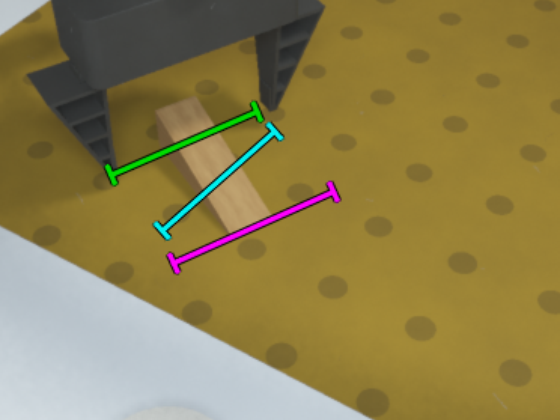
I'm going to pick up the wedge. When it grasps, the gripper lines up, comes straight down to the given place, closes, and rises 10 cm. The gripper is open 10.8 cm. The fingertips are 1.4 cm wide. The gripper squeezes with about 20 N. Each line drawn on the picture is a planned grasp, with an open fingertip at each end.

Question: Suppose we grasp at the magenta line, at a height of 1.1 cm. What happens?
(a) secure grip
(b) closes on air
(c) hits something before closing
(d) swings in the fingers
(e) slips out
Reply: b
